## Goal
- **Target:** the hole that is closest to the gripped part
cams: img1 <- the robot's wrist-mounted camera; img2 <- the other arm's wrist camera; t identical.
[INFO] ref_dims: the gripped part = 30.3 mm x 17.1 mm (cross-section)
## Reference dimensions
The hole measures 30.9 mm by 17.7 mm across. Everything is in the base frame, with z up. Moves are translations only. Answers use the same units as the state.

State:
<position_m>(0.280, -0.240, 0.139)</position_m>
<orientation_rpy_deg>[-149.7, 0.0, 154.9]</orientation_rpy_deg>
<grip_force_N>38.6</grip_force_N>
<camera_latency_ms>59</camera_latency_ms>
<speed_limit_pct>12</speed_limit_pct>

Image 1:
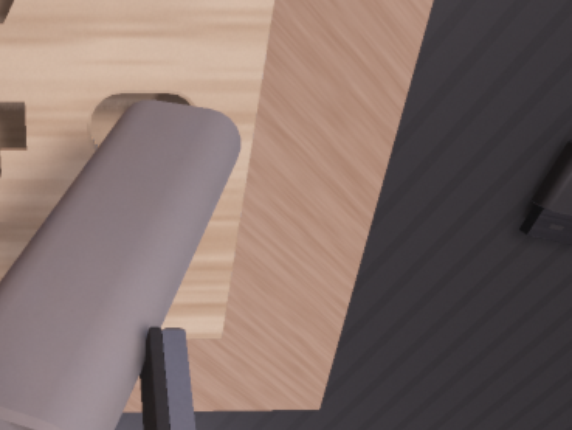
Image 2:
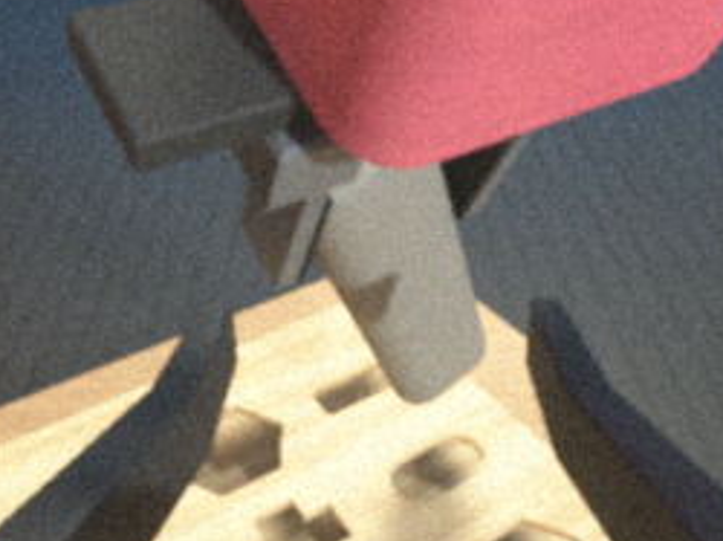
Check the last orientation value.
[-149.7, 0.0, 154.9]

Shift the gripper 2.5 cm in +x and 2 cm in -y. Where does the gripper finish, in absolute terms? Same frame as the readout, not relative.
(0.305, -0.260, 0.139)

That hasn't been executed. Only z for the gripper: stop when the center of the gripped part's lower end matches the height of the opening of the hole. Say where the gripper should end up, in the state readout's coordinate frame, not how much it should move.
(0.280, -0.240, 0.105)
